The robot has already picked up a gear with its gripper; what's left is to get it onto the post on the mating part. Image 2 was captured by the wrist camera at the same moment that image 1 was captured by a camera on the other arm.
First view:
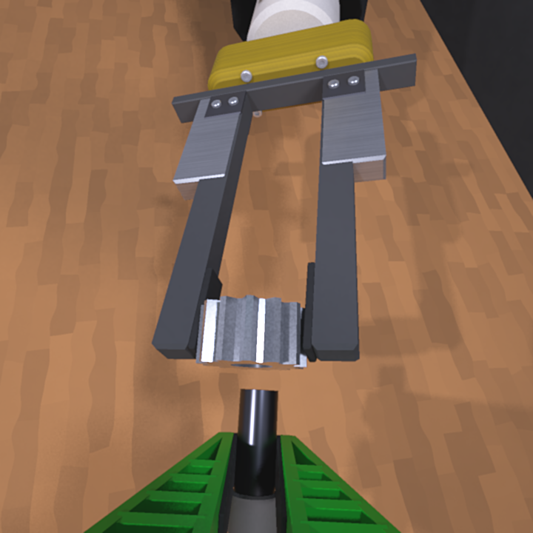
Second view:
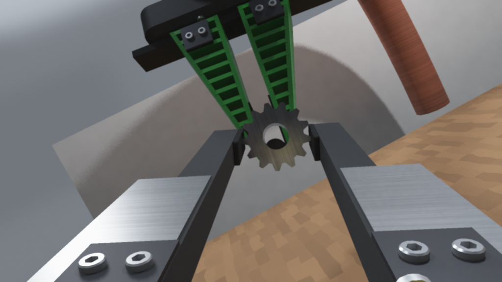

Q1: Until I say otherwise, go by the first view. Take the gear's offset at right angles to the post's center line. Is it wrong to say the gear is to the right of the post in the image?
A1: Yes
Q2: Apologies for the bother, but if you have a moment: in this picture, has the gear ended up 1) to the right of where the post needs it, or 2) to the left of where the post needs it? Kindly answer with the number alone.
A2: 2
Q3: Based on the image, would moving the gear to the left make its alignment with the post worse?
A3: Yes
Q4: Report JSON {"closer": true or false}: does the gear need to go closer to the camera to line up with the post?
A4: {"closer": false}
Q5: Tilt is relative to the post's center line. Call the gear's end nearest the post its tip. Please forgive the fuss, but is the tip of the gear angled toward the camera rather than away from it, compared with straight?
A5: Yes
